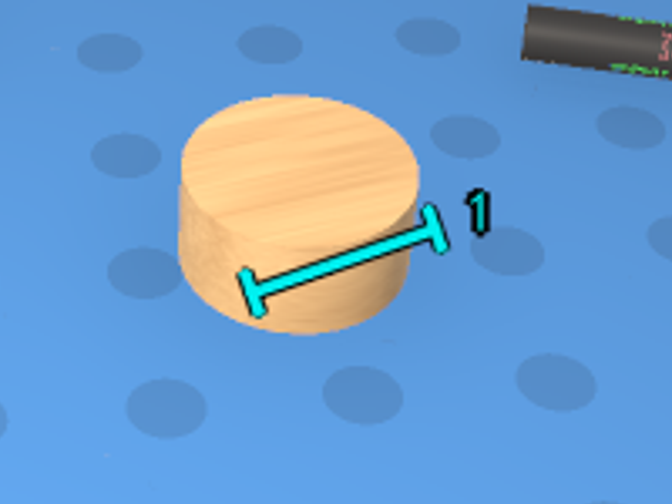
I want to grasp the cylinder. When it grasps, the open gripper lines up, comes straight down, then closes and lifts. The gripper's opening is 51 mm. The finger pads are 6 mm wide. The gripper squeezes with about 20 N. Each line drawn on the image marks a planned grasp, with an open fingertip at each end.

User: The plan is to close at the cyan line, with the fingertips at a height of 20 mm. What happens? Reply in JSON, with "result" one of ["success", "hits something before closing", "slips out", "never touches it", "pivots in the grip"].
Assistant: {"result": "slips out"}
